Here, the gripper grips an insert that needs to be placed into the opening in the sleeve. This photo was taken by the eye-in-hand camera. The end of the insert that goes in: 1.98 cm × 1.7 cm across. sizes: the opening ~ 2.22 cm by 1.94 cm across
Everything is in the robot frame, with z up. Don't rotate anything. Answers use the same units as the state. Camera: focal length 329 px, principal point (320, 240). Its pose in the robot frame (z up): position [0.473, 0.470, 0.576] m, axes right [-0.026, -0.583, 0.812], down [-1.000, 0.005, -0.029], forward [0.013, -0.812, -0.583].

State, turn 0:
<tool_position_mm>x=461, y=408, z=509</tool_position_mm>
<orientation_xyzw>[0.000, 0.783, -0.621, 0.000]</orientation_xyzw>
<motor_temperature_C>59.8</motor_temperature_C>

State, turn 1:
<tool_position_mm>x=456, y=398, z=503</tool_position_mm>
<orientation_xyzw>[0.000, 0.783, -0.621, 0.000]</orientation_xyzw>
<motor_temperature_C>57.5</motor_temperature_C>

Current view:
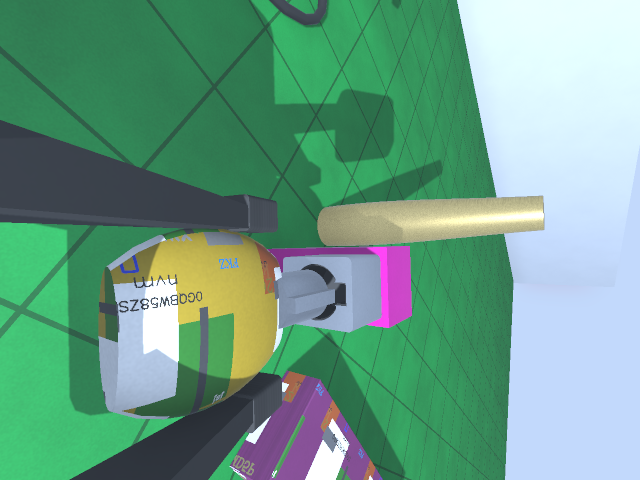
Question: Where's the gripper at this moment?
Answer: x=456, y=398, z=503
